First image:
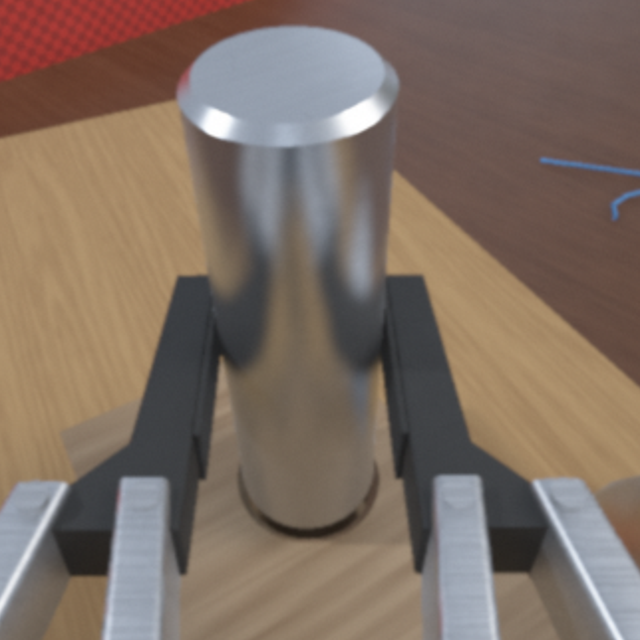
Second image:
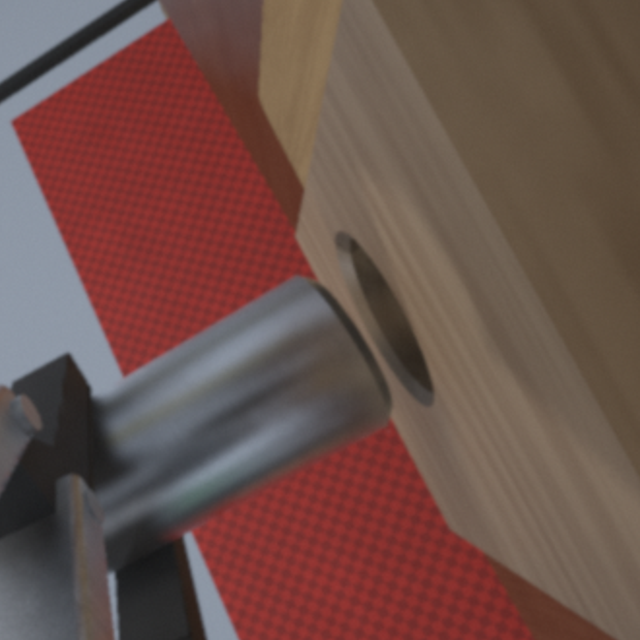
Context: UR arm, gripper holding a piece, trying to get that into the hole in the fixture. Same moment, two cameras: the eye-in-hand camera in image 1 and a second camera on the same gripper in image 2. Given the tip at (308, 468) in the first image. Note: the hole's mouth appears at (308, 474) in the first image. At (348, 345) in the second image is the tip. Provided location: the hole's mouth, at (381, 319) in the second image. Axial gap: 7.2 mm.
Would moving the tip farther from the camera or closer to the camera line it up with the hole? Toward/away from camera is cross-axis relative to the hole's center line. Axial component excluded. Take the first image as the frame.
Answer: Farther
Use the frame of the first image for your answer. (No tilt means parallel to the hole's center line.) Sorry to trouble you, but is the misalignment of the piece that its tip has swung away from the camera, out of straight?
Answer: Yes
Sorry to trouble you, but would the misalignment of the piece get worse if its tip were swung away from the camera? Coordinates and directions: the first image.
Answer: Yes
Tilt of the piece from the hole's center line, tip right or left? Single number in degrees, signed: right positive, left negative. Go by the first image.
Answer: 2
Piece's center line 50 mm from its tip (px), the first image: (300, 332)
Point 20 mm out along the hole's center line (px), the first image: (308, 424)
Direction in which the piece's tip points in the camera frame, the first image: [0.03, 0.75, 0.66]
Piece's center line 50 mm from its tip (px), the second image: (108, 481)
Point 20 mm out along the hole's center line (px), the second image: (277, 371)
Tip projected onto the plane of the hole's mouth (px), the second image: (388, 325)
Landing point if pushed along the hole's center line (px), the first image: (307, 485)
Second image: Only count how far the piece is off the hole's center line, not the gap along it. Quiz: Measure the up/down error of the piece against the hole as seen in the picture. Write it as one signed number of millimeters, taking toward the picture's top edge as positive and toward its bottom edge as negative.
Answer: -1.5 mm
